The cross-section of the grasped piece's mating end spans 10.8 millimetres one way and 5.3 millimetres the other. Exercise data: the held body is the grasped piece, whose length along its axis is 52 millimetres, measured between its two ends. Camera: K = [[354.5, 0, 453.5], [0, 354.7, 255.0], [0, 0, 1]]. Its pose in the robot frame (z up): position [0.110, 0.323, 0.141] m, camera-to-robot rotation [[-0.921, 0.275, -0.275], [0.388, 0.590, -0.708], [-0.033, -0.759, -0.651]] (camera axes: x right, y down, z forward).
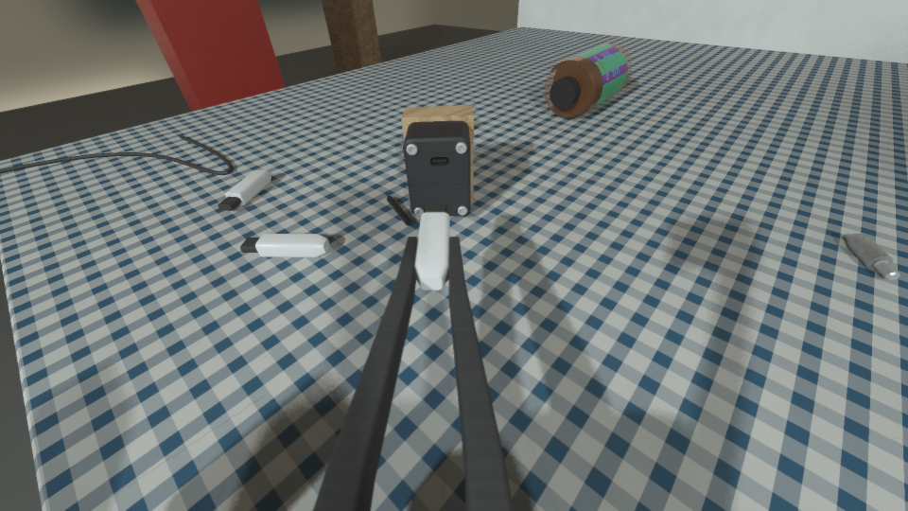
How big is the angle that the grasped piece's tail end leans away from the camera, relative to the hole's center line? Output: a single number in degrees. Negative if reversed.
0

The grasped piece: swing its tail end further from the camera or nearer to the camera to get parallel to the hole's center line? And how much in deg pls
0°

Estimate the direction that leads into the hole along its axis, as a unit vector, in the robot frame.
[-0.39, -0.92, 0.00]

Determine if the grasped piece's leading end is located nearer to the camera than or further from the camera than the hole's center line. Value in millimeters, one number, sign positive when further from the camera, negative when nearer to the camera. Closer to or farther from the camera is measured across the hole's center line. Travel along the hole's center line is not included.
1.4

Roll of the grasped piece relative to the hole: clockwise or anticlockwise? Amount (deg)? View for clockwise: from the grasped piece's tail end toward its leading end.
2° clockwise

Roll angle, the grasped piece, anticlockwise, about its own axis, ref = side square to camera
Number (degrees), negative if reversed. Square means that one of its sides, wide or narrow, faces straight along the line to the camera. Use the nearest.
5

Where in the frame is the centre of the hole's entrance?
(439,161)

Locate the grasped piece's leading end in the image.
(436,208)

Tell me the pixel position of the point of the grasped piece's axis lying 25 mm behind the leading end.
(434,239)

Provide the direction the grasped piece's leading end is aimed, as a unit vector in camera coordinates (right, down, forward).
[0.00, -0.65, 0.76]

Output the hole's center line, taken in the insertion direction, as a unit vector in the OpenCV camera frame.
[0.00, -0.65, 0.76]

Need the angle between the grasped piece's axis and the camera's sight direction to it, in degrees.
33

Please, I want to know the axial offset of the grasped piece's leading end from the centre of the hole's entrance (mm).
48.8

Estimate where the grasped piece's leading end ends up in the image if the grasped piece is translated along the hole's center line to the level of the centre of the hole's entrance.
(439,163)

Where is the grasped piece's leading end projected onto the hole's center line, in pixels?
(436,206)
